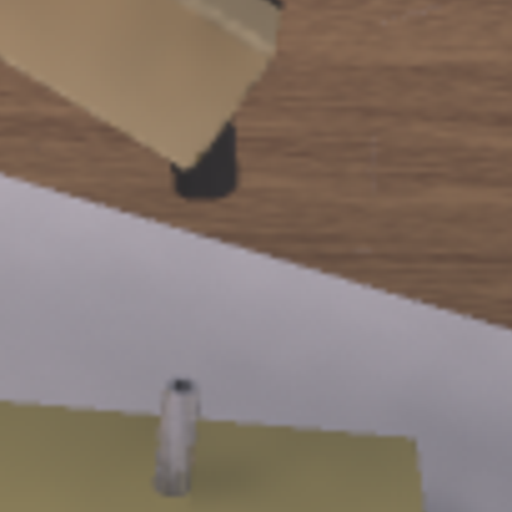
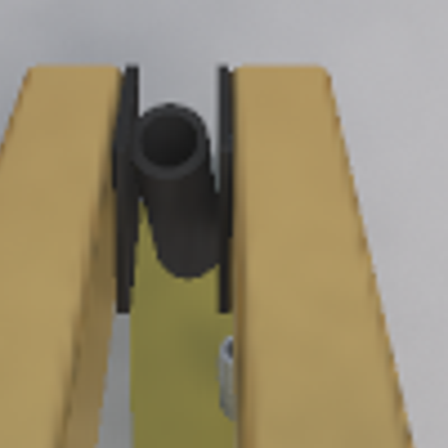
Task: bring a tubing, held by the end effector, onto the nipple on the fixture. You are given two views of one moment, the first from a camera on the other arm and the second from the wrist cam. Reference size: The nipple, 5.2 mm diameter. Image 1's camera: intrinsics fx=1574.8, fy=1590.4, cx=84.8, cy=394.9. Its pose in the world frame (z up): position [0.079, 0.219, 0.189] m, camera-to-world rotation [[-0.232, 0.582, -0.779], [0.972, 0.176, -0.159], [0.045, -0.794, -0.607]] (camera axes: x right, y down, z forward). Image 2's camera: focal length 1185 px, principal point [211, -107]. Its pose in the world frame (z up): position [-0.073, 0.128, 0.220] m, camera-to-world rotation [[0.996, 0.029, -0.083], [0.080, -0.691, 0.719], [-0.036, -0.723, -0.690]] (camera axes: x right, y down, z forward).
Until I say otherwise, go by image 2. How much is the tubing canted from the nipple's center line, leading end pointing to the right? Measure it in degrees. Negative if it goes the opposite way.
2
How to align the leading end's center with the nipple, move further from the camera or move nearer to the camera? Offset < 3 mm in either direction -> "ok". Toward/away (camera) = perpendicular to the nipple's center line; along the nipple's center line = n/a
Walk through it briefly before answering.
Image 2: leading end at [189, 246], nipple at [235, 349]
Image 1: leading end at [206, 186], nipple at [182, 386]
Let g be the gap along the axis, d the offset away from image 2's camera, and s the offset to the right in image 2
s ≈ -4.9 mm
In image 2 it looks 11.5 mm out along the axis: 0.43 g + 0.9 d + 0.03 s = 11.5
In image 1 it looks 23.9 mm out along the axis: 0.8 g + 0.01 d - 0.6 s = 23.9
Solving: g = 26.2 mm, d = 0.4 mm
Final answer: ok
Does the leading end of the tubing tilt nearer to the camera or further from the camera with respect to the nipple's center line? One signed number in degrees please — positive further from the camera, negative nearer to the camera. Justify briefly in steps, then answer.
Leading end at [189, 246]
20 mm back along its center line: [176, 179]
If it were straight, that would be at [179, 148]
The difference has a component of 28.8 px nearer to the camera
At about 8.18 px/mm, that's 28.8 / 8.18 = 3.5 mm
Its top leans asin(3.5 / 20) = 10° that way, so its leading end points further from the camera
Final answer: 10
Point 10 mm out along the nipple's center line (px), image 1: [188, 320]
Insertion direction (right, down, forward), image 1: [-0.04, 0.79, 0.61]
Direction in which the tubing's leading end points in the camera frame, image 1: [0.13, 0.81, 0.57]
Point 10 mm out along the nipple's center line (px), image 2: [234, 313]
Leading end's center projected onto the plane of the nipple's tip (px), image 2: [199, 348]
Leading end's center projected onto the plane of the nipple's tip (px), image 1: [188, 363]
